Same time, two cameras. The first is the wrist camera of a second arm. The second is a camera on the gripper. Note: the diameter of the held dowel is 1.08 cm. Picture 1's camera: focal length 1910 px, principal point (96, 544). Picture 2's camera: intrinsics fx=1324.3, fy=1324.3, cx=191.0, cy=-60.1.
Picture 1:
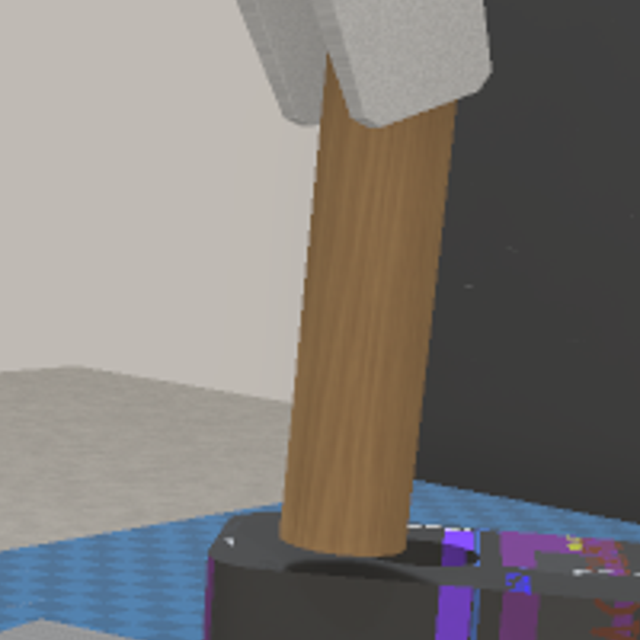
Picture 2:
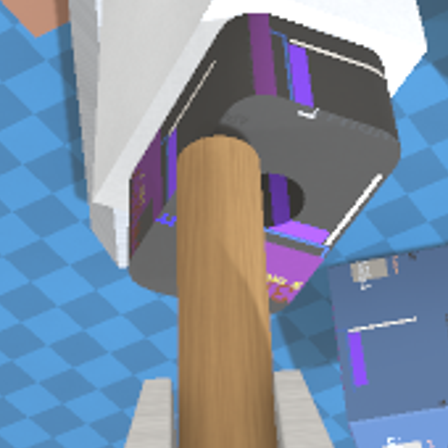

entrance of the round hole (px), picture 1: (418, 552)
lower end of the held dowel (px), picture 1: (342, 541)
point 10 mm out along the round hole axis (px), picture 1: (428, 443)
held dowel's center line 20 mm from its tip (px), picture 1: (367, 308)
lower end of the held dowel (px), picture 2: (218, 164)
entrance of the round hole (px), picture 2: (264, 201)
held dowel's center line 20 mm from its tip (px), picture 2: (222, 291)
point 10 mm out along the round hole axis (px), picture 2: (270, 258)
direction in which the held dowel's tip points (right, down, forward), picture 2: [-0.01, -0.62, 0.78]
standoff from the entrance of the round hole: 2.6 mm
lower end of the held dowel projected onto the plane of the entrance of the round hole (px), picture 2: (217, 150)
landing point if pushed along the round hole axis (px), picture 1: (339, 571)

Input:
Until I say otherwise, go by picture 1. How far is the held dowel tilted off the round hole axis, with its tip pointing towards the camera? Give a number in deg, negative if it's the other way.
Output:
-0.2

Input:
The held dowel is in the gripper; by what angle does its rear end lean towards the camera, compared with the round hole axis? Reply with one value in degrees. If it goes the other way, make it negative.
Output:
0.2

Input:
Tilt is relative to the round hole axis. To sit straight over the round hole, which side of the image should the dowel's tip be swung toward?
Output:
Right

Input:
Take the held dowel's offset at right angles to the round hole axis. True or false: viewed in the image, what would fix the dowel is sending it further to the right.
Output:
True

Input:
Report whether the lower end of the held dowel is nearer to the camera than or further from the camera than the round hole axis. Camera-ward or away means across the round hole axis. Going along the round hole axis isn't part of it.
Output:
nearer

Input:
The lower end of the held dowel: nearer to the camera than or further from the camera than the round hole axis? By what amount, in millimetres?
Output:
10.0 mm nearer
